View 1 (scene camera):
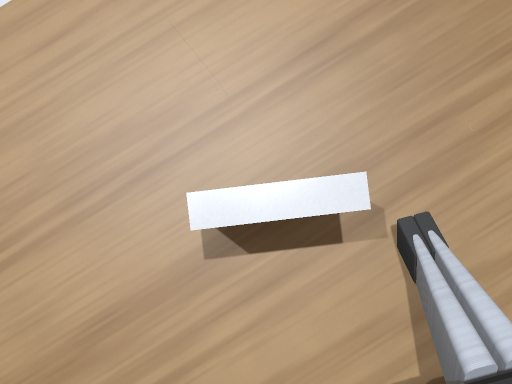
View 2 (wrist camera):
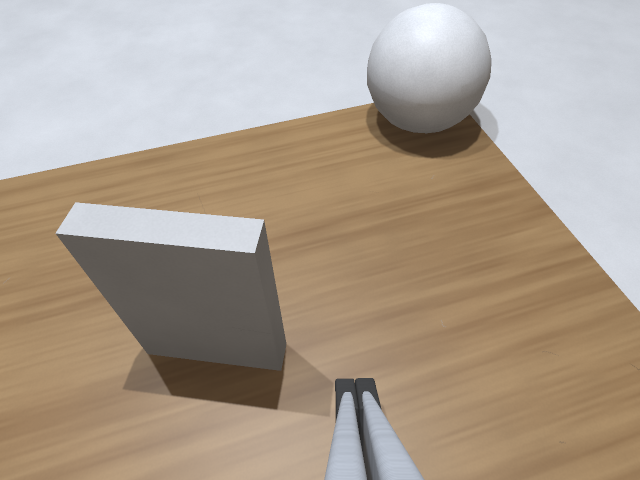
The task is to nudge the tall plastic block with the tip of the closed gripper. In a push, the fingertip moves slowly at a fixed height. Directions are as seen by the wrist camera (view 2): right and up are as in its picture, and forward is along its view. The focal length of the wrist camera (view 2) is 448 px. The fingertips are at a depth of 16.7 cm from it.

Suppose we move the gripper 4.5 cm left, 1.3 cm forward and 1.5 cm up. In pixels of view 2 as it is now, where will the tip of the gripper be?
[240, 355]

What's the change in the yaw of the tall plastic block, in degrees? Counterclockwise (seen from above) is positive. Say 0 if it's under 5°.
14

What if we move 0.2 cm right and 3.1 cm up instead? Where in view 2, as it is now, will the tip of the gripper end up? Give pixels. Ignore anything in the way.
[360, 319]

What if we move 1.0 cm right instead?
[382, 403]
